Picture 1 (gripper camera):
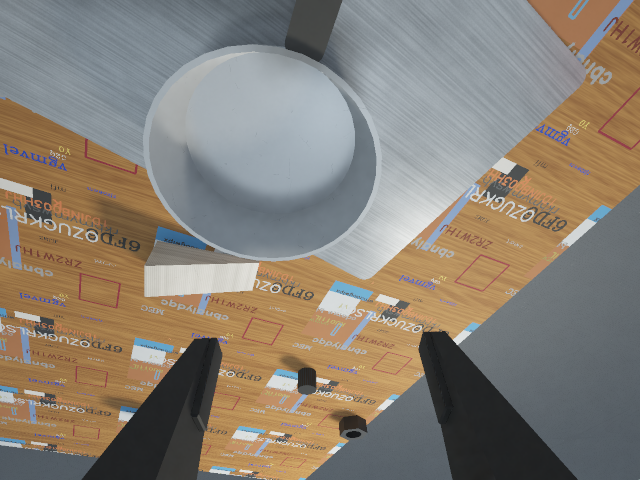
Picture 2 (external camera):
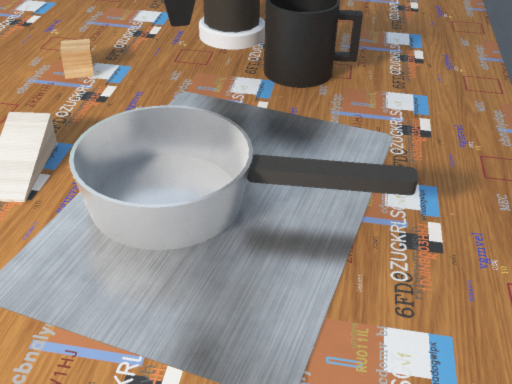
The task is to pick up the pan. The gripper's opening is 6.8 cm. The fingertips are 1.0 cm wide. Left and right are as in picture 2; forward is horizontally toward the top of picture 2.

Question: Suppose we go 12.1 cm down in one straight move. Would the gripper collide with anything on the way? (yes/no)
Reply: no
